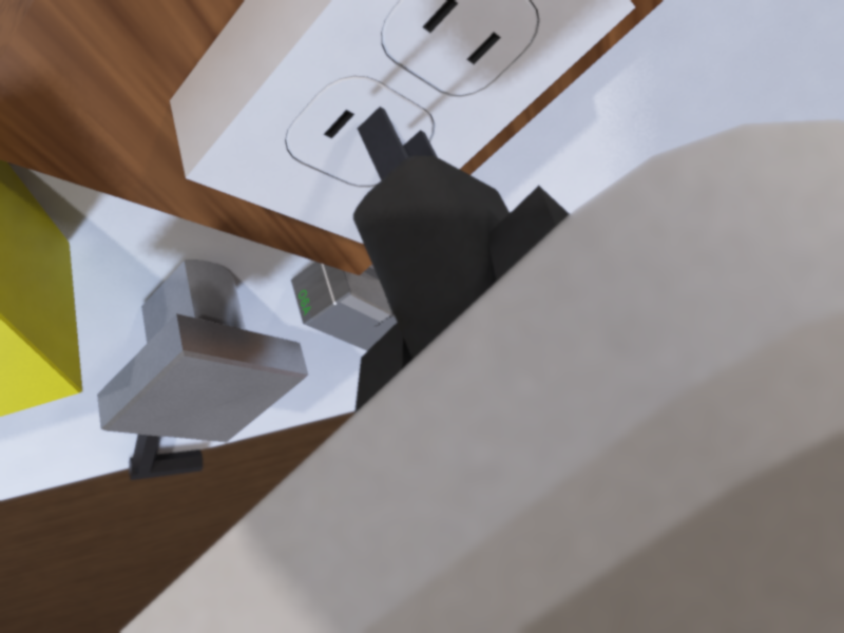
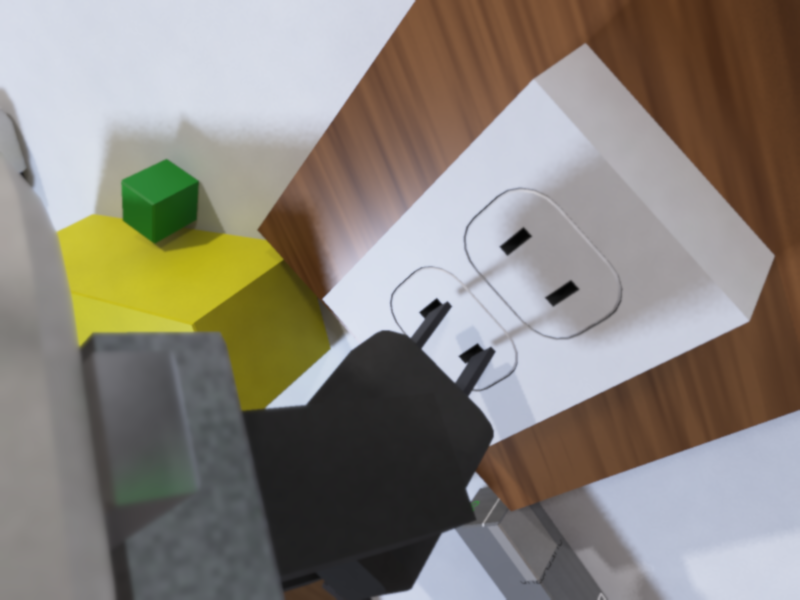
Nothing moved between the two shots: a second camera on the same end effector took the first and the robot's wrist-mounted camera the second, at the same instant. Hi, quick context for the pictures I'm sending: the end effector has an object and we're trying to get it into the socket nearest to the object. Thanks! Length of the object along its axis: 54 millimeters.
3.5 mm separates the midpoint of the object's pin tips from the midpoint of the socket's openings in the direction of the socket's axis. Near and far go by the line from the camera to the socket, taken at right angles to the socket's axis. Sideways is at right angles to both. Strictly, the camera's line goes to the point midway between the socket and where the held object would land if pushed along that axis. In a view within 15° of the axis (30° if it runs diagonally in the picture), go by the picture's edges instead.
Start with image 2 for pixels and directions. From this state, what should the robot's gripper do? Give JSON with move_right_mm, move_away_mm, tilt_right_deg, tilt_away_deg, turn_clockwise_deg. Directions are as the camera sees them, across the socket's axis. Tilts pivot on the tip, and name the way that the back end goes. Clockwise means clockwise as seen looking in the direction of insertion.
{"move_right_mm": -1.7, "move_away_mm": 6.0, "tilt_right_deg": -6, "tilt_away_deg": -1, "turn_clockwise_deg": -3}
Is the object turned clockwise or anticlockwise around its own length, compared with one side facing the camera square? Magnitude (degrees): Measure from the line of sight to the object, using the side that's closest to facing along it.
Clockwise, 17 deg
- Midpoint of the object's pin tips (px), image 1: [391, 129]
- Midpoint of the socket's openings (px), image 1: [362, 136]
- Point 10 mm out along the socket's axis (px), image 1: [376, 172]
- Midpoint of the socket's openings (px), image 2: [451, 331]
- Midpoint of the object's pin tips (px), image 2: [463, 331]
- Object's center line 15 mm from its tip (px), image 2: [430, 379]
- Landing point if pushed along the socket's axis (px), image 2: [471, 322]
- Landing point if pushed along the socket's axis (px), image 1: [386, 116]
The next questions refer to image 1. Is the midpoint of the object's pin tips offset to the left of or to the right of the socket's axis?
Right
